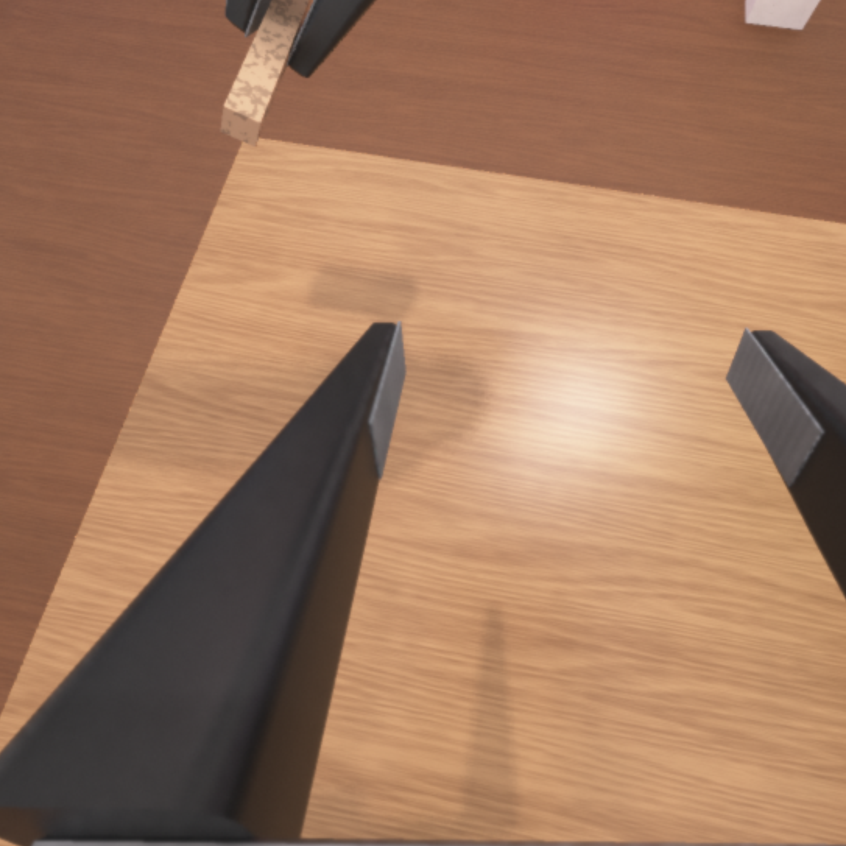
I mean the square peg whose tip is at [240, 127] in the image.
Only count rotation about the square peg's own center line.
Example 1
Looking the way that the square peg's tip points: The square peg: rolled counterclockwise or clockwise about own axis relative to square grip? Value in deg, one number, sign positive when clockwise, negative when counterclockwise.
+6
